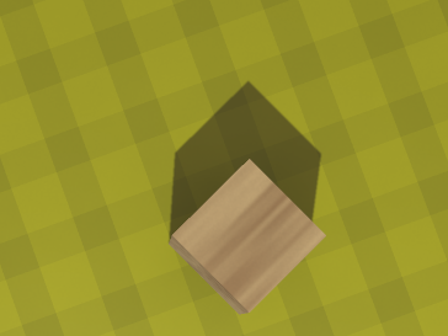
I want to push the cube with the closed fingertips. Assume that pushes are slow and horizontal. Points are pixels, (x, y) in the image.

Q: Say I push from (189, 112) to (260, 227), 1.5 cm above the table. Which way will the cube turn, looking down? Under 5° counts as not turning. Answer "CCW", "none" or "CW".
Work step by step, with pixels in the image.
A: In the image, it goes mostly down.
The center of mass is at (243, 240).
The push's line passes right of the center of mass.
Pushing down, right of the center of mass, turns it clockwise.
Answer: CW
